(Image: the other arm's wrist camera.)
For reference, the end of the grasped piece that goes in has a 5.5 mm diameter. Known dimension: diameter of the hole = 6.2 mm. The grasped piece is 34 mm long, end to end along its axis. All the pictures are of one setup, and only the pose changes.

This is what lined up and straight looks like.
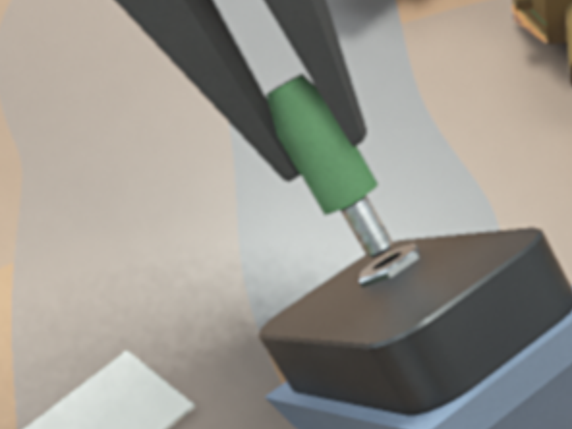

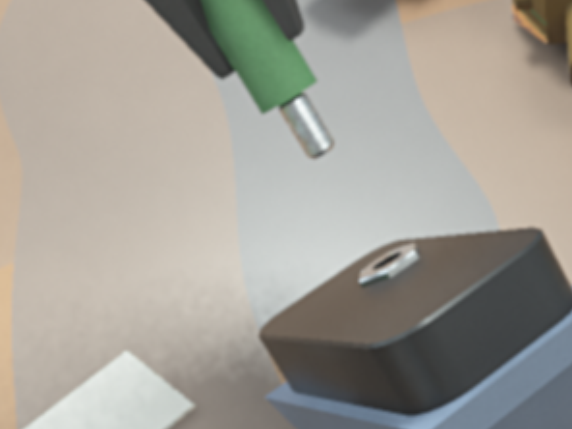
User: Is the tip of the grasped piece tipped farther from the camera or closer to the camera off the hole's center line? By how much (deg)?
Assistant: 0 deg

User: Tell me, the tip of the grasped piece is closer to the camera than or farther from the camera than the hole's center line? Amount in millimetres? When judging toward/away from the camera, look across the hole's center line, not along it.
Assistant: 1.1 mm closer

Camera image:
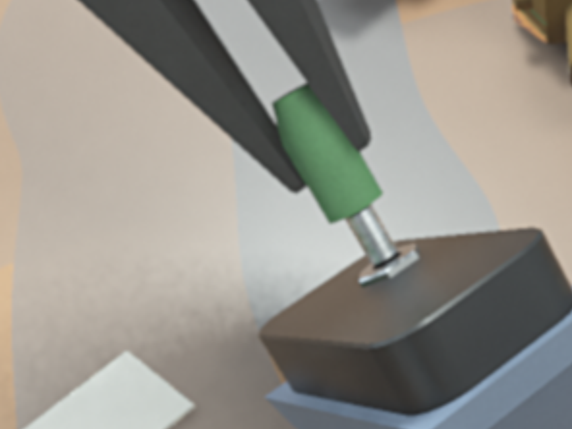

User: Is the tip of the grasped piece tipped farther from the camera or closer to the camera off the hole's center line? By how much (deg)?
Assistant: 0 deg

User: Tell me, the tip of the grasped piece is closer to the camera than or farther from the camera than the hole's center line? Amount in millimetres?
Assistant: 0.1 mm closer

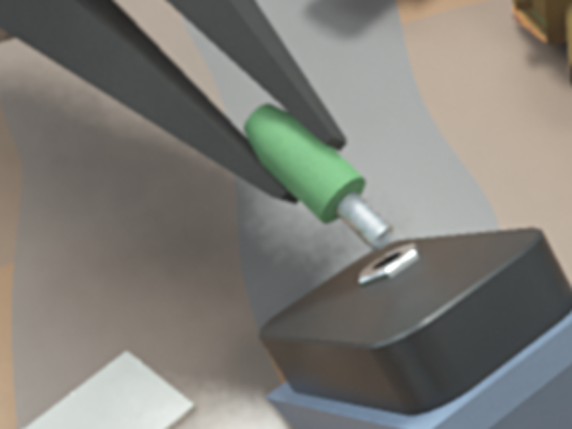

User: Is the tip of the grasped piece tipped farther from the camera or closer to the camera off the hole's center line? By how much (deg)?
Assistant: 29 deg closer

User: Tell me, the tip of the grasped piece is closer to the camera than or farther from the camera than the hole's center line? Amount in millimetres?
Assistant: 1.0 mm closer

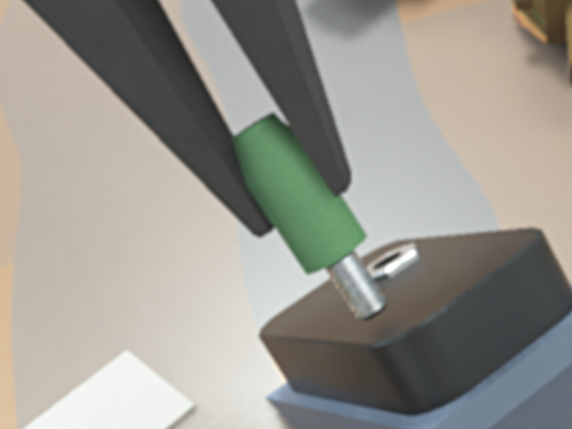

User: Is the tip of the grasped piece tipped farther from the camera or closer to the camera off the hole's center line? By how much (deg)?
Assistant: 1 deg closer

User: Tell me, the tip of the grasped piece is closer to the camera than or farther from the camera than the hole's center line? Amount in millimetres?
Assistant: 31.9 mm closer

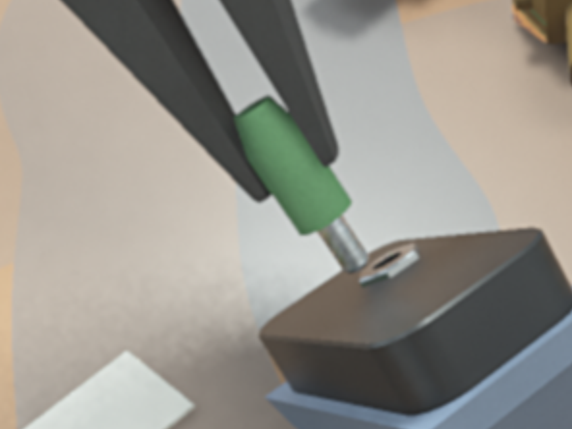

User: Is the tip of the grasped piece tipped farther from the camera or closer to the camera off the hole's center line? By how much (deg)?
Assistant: 6 deg farther
